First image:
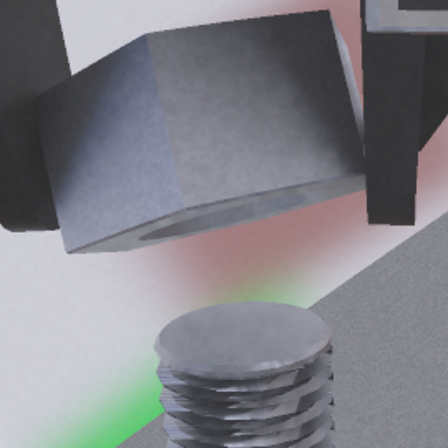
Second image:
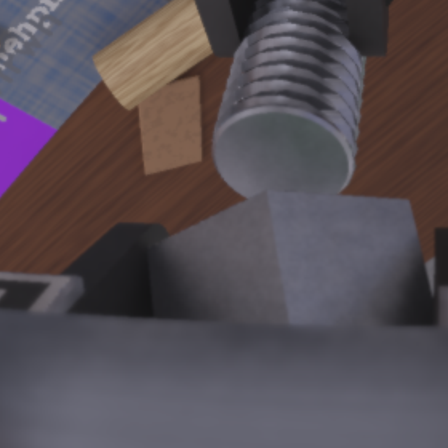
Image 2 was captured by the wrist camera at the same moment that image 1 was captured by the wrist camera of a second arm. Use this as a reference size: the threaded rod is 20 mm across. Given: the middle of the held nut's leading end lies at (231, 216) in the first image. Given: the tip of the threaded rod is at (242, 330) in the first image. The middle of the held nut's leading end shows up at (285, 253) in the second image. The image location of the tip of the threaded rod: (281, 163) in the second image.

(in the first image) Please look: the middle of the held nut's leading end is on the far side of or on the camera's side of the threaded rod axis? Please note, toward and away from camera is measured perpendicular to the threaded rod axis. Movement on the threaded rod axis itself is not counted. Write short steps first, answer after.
The first image: leading end at (231, 216), threaded rod at (242, 330)
The second image: leading end at (285, 253), threaded rod at (281, 163)
Let g be the gap along the axis, d the offset away from the first image's camera, and s the offset to the right in the first image
s ≈ -0.4 mm
In the first image it looks 12.5 mm out along the axis: 0.93 g + 0.37 d = 12.5
In the second image it looks 2.6 mm across the axis (right is positive): 0.43 d - 0.9 s = 2.6
Solving: g = 11.4 mm, d = 5.2 mm
Final answer: far side
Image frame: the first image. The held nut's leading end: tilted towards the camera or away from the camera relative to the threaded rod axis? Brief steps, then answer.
If it were straight, the held nut would be seen about 75° from end-on
It's seen about 95° from end-on
Its back end leans 95 - 75 = 20° away from the camera, so its leading end points towards the camera
Final answer: towards
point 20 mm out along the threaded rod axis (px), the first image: (232, 147)
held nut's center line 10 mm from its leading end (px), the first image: (211, 128)
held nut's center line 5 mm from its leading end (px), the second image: (292, 289)
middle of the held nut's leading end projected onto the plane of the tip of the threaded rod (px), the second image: (295, 189)
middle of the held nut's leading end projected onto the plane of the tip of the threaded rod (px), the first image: (237, 313)
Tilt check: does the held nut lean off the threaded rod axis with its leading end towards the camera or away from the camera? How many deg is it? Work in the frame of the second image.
14° towards
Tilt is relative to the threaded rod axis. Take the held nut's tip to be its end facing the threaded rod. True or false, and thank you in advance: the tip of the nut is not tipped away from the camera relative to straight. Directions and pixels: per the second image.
True
